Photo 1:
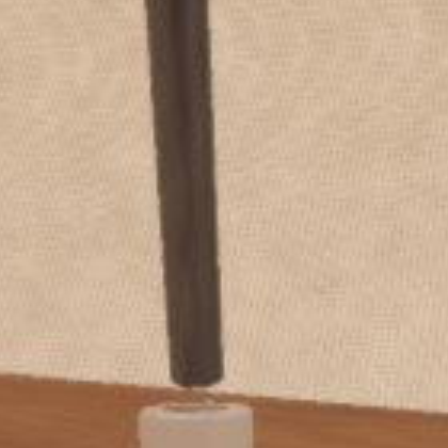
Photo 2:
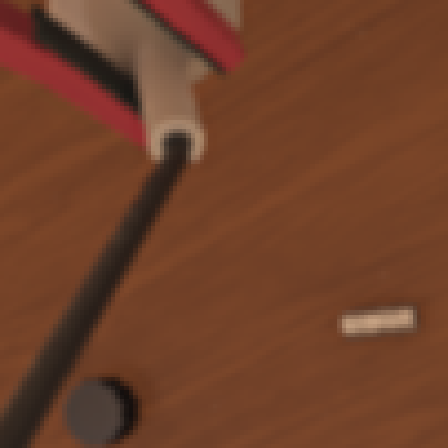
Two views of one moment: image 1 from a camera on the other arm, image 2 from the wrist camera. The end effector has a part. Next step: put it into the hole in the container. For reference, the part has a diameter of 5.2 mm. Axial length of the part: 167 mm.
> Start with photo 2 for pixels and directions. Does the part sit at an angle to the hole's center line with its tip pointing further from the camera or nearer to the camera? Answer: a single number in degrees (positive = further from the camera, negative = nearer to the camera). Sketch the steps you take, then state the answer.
Tip at (178, 154)
50 mm back along its center line: (121, 249)
If it were straight, that would be at (212, 314)
The difference has a component of 68.4 px nearer to the camera
At about 4.88 px/mm, that's 68.4 / 4.88 = 14.0 mm
Its back end leans asin(14.0 / 50) = 16° that way, so its tip points further from the camera
Answer: 16
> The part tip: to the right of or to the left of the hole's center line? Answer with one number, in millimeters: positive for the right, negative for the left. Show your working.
Tip at (178, 154), hole at (177, 144)
Gap along the axis ≈ 3.0 mm
Pushed straight in, it lands at (176, 146)
Its miss has a component of 0.8 px to the left
Scale that way ≈ 5.05 px/mm
Offset = 0.8 / 5.05 = 0.2 mm
Answer: -0.2
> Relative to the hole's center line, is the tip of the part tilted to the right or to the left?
right
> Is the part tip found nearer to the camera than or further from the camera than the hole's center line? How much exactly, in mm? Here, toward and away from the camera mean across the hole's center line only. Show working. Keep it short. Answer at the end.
Photo 2: tip at (178, 154), hole at (177, 144)
Photo 1: tip at (197, 376), hole at (195, 408)
Let g be the gap along the axis, d the offset away from photo 2's camera, and s the offset to the right in photo 2
s ≈ -0.1 mm
In photo 2 it looks 1.9 mm out along the axis: 0.53 g + 0.85 d = 1.9
In photo 1 it looks 3.0 mm out along the axis: 0.99 g + 0.08 d + 0.07 s = 3.0
Solving: g = 3.0 mm, d = 0.4 mm
Answer: further, 0.4 mm
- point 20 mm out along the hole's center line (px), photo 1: (185, 189)
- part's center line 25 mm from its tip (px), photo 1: (182, 105)
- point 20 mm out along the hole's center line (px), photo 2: (189, 200)
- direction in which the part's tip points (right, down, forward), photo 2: [0.27, -0.55, 0.79]
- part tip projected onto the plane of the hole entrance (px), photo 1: (198, 407)
